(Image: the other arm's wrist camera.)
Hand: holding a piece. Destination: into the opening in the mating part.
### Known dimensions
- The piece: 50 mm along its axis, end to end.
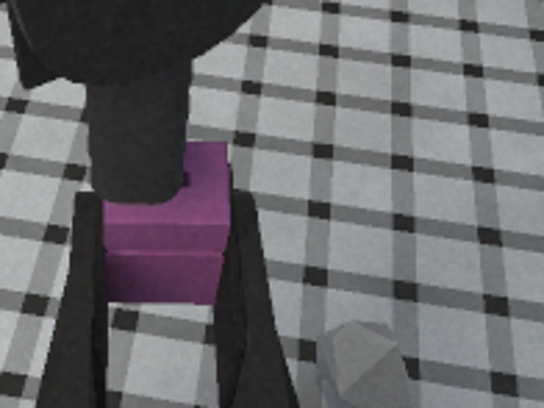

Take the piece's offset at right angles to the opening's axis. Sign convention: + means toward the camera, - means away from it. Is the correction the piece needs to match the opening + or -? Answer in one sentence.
The correction is -.
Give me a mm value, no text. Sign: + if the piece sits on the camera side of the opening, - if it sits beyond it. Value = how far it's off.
2.8
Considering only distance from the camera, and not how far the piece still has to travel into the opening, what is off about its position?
It is too close to the camera
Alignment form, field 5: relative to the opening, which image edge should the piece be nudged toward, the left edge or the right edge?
Right edge
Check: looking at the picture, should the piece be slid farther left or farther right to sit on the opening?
Farther right
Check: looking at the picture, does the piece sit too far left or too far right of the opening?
Too far left
